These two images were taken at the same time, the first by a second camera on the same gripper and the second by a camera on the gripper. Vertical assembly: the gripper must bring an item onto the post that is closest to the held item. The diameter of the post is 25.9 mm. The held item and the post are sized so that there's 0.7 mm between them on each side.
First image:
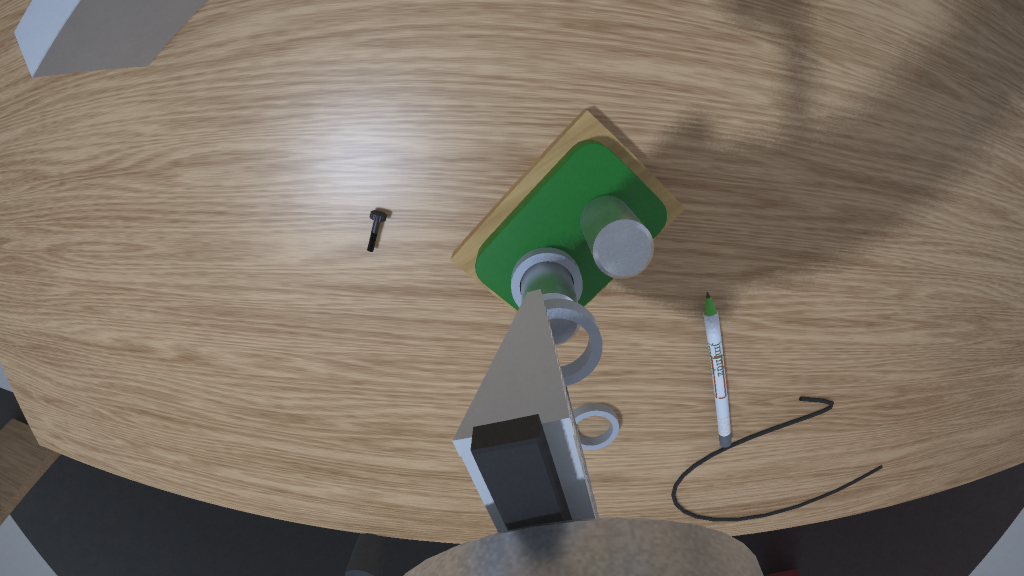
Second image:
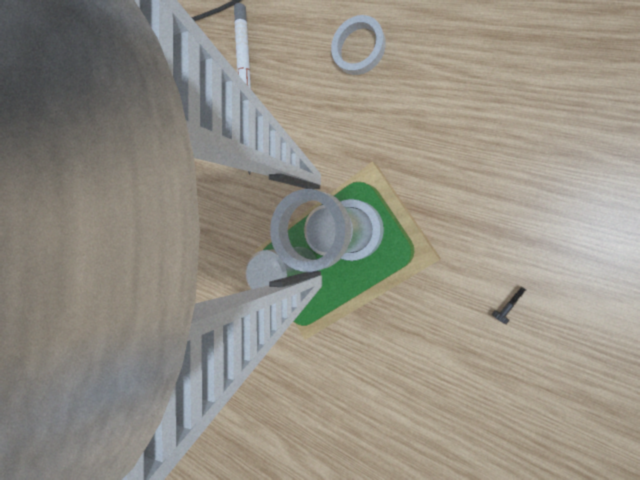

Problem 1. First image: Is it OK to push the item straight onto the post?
Yes. It's lined up and straight, so guide it straight on.

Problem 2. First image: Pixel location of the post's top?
(552, 322)

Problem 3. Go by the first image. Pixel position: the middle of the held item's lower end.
(555, 338)

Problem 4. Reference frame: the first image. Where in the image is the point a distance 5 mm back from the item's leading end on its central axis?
(556, 345)

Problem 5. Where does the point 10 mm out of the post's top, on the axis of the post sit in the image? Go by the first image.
(553, 333)

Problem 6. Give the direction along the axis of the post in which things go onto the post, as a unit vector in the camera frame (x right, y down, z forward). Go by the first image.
[0.01, -0.40, 0.91]

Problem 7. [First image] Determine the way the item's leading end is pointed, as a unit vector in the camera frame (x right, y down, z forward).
[0.01, -0.40, 0.91]

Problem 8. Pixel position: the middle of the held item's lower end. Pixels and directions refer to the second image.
(314, 230)

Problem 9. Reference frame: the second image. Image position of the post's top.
(326, 230)

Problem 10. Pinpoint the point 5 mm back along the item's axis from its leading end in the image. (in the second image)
(309, 230)

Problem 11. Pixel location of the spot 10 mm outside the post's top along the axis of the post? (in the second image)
(318, 230)

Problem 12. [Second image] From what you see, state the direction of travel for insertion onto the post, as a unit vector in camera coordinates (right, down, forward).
[0.39, -0.01, 0.92]

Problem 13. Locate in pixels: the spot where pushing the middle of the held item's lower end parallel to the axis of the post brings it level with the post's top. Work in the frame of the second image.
(325, 230)

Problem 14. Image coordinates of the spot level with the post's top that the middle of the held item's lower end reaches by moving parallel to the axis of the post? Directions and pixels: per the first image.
(552, 321)

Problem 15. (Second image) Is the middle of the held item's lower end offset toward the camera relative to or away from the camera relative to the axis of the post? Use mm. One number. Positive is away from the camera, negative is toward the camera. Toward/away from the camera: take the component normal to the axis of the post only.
0
